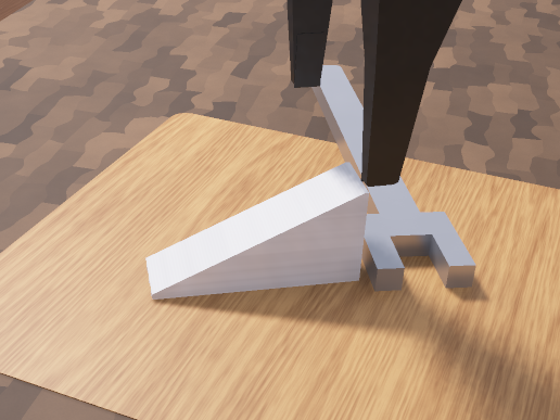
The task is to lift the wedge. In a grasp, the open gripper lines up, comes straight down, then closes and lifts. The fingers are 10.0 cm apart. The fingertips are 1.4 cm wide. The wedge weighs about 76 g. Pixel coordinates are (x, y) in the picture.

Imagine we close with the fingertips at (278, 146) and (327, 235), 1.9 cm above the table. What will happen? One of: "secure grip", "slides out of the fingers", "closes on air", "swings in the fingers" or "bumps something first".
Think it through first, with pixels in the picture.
Way in: a finger hits the wedge at (345, 186).
Answer: bumps something first
